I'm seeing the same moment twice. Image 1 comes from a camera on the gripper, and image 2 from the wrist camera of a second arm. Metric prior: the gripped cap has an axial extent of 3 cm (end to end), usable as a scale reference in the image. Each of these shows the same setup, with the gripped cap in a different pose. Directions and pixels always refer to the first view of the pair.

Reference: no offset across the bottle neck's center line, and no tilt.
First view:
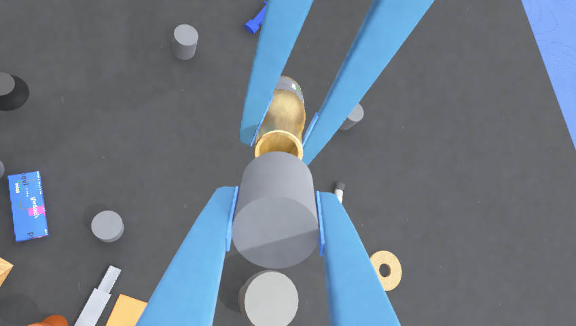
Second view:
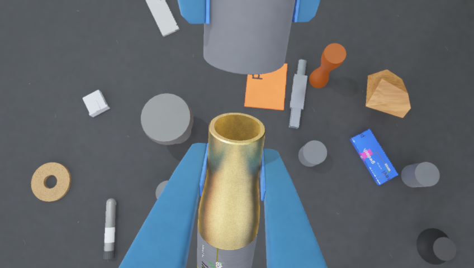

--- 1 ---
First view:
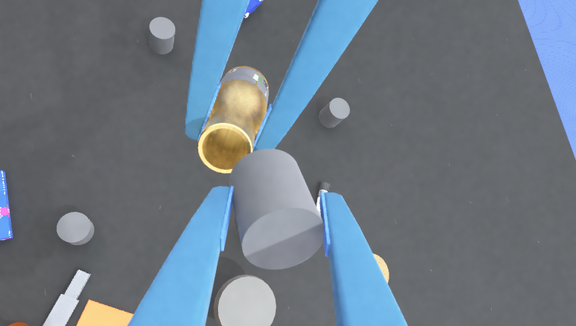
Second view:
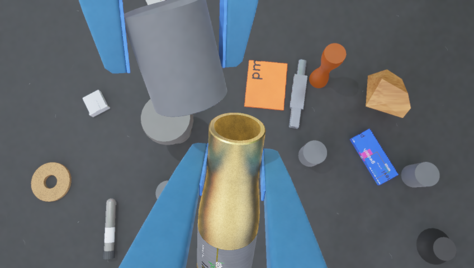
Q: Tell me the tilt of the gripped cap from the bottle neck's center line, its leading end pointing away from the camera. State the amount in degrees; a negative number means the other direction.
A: -7

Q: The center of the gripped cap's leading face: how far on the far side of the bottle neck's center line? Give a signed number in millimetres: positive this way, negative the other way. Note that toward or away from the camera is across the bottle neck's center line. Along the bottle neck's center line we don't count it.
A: +3
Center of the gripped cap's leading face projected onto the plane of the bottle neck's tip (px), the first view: [265, 166]
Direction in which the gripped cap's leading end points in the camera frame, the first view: [-0.23, -0.57, 0.79]
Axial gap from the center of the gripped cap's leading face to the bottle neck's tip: 9 mm

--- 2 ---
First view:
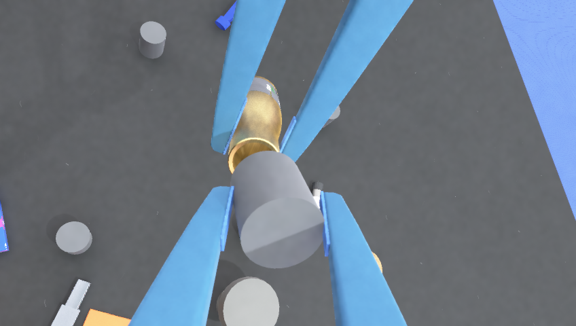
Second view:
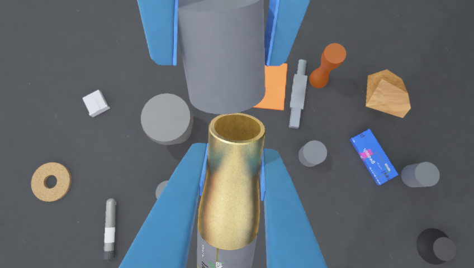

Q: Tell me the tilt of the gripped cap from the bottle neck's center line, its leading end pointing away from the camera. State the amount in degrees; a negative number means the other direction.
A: -1

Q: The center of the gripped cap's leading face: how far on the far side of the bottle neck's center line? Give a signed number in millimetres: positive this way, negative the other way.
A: +2
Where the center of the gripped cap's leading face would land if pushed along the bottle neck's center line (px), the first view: [264, 166]
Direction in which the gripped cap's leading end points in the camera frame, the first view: [-0.21, -0.45, 0.87]
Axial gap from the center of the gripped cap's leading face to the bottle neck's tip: 13 mm
